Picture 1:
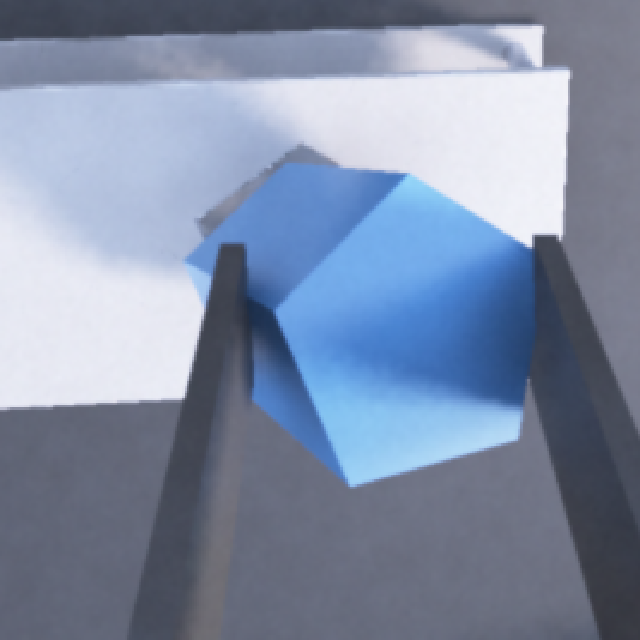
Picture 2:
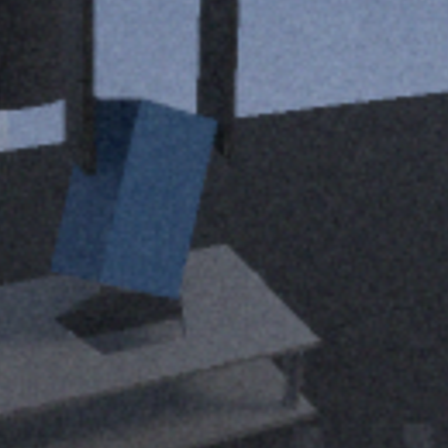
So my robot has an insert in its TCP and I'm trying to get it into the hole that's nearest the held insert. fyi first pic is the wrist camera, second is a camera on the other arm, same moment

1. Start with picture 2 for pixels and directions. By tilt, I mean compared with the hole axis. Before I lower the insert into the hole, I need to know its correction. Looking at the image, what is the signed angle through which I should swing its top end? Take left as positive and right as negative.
14.0°

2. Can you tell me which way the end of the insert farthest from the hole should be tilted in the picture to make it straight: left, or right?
Left

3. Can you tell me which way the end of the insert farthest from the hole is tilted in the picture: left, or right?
Right

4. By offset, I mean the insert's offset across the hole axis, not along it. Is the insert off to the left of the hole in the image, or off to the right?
It's off to the left.

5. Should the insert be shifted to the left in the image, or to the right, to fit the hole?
It should be shifted to the right.

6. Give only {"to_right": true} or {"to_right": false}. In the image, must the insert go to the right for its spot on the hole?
{"to_right": true}

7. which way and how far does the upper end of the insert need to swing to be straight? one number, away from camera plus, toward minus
-28.6°

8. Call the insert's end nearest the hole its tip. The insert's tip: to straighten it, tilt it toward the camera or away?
Away, by 28.6°.

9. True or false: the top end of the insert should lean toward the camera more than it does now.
True
